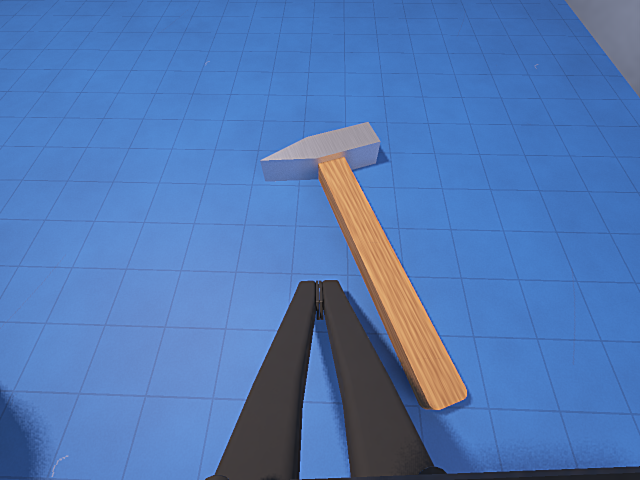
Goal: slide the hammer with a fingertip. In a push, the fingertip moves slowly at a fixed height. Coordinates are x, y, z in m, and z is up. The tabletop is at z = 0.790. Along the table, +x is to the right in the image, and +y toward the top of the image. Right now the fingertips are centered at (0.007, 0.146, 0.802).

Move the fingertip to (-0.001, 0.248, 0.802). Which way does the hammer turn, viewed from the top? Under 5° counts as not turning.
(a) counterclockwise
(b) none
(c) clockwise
c

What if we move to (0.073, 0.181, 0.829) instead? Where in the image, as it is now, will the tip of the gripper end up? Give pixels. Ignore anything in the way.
(448, 204)

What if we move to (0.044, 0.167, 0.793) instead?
(381, 258)

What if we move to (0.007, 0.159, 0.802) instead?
(319, 265)
